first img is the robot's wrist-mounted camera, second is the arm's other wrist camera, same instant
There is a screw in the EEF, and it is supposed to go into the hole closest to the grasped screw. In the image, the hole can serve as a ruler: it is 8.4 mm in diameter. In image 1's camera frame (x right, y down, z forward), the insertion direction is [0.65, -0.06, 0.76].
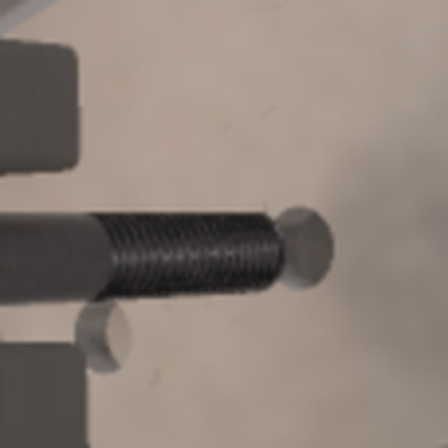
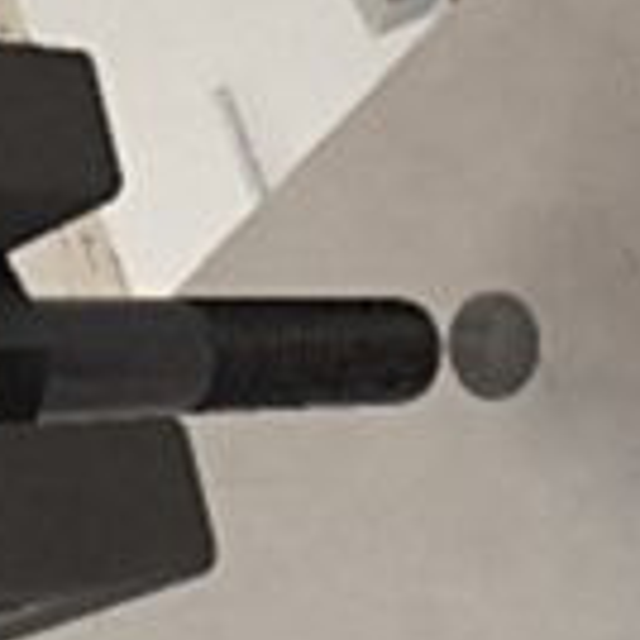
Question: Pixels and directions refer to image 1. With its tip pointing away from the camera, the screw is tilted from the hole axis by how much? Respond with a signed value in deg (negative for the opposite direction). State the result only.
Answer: 0

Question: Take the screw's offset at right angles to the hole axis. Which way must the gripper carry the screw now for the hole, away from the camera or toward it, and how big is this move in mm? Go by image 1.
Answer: Away from the camera, 1.6 mm.

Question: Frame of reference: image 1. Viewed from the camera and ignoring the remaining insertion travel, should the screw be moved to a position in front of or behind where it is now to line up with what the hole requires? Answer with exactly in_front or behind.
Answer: behind
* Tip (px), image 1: [256, 252]
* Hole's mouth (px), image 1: [299, 248]
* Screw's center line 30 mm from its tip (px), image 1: [40, 258]
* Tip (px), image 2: [401, 350]
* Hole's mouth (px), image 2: [493, 345]
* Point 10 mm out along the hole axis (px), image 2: [414, 347]
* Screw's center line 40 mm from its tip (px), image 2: [7, 360]
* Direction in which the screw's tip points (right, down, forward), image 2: [0.64, -0.06, 0.76]
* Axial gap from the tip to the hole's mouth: 9.4 mm
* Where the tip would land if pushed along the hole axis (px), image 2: [475, 348]
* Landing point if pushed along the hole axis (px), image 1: [312, 250]
